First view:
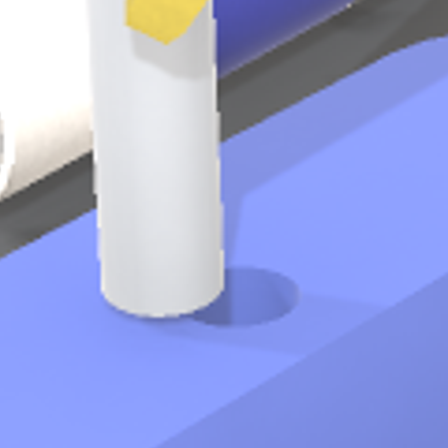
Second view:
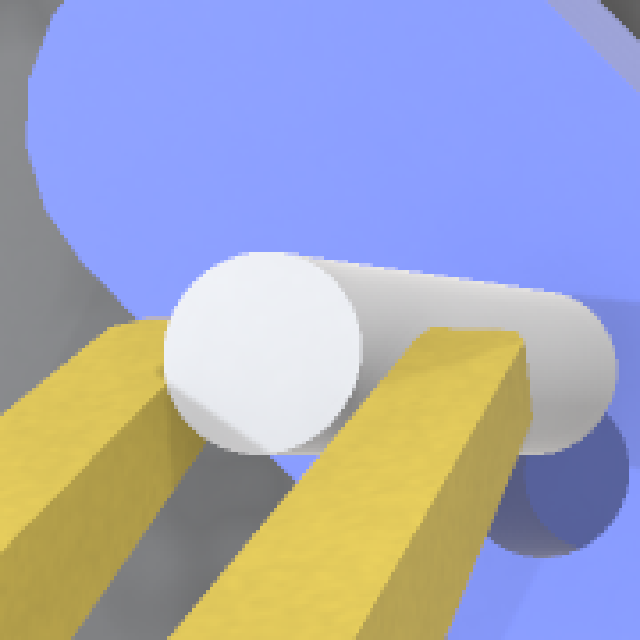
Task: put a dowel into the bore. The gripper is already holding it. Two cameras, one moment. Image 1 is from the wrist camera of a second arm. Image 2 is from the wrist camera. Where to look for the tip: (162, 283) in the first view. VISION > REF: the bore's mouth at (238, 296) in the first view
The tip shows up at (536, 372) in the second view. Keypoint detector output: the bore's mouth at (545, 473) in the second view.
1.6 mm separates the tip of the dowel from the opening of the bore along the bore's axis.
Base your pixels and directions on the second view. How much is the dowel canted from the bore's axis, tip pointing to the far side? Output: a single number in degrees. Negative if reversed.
-4
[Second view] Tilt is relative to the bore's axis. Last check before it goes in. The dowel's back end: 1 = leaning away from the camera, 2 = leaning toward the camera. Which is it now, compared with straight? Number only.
1
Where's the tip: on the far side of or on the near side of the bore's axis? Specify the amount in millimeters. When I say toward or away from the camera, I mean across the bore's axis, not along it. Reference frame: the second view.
0.4 mm to the far side
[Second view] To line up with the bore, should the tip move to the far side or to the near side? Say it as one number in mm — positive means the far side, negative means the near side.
-0.4
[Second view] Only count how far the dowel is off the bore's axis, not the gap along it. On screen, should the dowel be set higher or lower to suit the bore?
lower
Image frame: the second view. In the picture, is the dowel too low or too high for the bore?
It's too high in the picture.
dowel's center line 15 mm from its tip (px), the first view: (154, 112)
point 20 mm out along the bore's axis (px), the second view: (425, 475)
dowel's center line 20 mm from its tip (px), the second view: (388, 361)
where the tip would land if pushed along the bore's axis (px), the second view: (544, 373)
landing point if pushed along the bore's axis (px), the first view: (163, 302)
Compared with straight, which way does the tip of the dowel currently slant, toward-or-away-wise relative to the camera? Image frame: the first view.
Away from the camera
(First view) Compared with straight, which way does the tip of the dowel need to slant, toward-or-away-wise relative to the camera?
Toward the camera
